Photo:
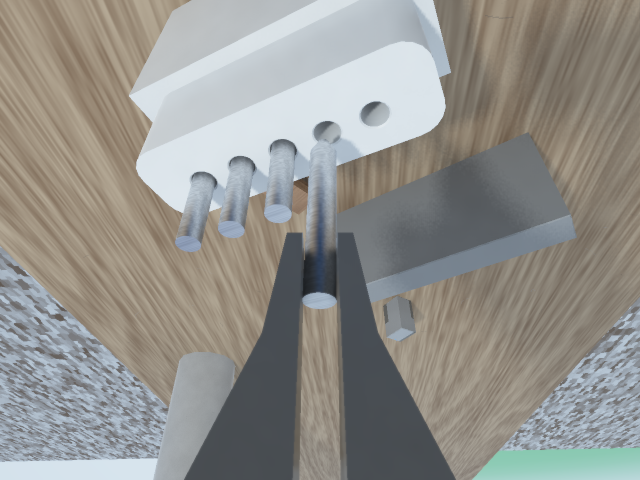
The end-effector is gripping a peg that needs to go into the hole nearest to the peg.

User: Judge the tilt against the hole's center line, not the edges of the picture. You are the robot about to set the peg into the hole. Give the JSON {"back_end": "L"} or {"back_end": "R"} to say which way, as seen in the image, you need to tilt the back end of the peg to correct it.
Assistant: {"back_end": "R"}

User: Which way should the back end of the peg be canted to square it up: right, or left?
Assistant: It should be canted right.

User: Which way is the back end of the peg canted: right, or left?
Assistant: It's canted left.

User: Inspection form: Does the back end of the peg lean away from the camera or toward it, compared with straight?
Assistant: The back end leans 4° away from the camera.

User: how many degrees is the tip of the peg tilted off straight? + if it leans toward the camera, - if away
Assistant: +4°

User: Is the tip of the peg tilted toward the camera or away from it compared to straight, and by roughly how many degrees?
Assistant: Toward the camera, 4°

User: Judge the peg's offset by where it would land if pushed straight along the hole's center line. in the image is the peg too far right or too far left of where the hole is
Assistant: too far left

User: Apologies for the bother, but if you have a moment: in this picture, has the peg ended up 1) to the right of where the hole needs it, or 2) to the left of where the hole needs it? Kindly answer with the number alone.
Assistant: 2

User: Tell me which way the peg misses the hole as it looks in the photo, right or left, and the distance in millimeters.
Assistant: Left, 1.1 millimeters

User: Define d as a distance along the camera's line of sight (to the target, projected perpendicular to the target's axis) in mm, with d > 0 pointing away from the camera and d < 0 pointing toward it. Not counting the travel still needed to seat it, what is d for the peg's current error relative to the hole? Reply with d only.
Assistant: -1.8
